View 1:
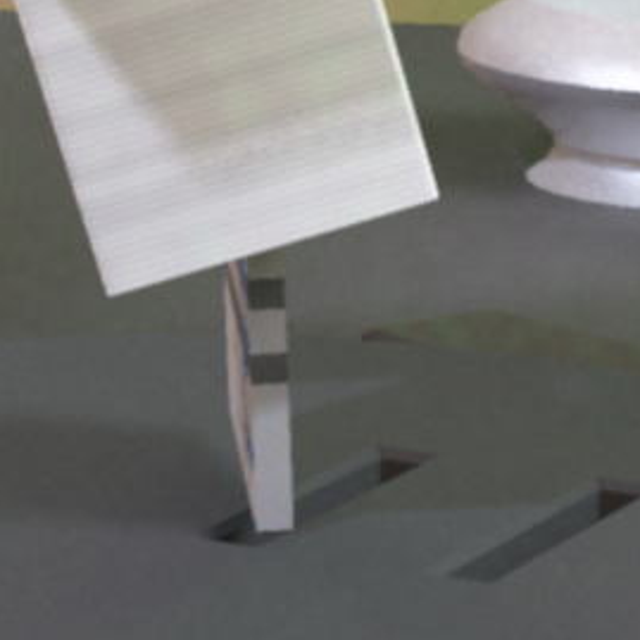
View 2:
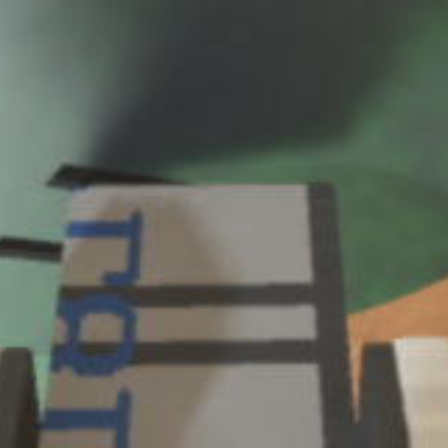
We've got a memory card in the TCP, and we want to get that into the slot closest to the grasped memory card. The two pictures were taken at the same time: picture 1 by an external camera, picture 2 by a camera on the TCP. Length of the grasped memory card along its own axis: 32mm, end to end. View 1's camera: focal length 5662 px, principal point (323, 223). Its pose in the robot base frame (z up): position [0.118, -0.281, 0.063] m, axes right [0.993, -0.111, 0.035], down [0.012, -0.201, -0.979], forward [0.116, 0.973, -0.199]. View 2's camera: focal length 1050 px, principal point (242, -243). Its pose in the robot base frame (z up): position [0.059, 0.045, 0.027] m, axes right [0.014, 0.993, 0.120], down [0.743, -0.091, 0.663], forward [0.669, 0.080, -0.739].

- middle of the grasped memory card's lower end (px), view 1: (258, 461)
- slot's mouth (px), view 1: (319, 494)
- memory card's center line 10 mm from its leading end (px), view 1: (252, 303)
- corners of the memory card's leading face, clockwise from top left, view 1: (226, 395), (260, 393), (293, 532), (257, 534)
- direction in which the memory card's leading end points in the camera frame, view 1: [0.03, 0.95, 0.31]
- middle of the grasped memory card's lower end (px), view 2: (203, 189)
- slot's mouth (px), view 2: (182, 194)
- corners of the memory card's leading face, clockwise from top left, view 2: (71, 185), (334, 181), (333, 194), (73, 197)
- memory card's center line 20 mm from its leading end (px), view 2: (199, 433)
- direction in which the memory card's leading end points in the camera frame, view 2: [-0.01, -0.61, 0.79]
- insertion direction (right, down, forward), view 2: [-0.12, -0.66, 0.74]
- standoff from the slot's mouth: 1 mm
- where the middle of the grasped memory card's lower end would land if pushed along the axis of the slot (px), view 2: (202, 174)
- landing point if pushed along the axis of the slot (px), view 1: (257, 485)
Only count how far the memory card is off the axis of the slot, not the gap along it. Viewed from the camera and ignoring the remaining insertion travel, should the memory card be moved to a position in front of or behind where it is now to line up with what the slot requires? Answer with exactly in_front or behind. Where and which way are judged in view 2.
behind
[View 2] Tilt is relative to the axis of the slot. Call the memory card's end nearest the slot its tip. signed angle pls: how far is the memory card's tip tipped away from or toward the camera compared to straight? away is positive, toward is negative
+4°
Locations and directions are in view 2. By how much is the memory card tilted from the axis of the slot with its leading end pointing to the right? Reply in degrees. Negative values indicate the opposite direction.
6
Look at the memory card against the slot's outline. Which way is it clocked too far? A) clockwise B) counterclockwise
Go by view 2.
B
